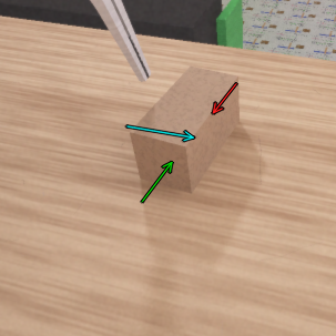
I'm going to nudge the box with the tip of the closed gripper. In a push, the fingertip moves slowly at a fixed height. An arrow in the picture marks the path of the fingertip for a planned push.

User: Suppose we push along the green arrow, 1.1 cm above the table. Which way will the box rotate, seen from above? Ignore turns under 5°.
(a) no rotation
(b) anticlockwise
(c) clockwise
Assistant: a
